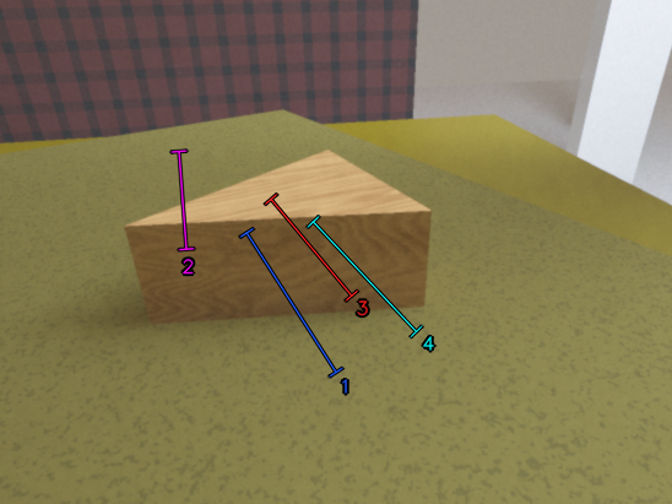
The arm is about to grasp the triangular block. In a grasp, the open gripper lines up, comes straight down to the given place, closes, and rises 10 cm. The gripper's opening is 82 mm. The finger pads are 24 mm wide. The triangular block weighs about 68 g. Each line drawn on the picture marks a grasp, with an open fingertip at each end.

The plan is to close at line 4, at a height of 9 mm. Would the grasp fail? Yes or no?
Yes
